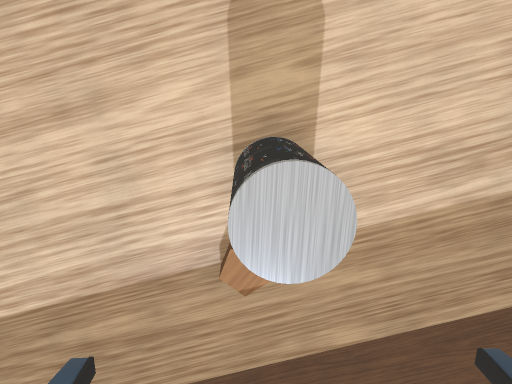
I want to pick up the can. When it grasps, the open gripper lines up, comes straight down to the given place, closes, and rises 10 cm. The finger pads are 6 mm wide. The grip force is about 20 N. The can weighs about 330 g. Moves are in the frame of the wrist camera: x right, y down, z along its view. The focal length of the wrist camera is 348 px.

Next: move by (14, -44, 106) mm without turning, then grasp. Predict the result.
It's held firmly, and lifts cleanly.

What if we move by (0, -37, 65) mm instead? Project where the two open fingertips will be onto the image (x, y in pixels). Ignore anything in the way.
(159, 217) and (389, 214)

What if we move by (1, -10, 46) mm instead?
(149, 285) and (408, 281)
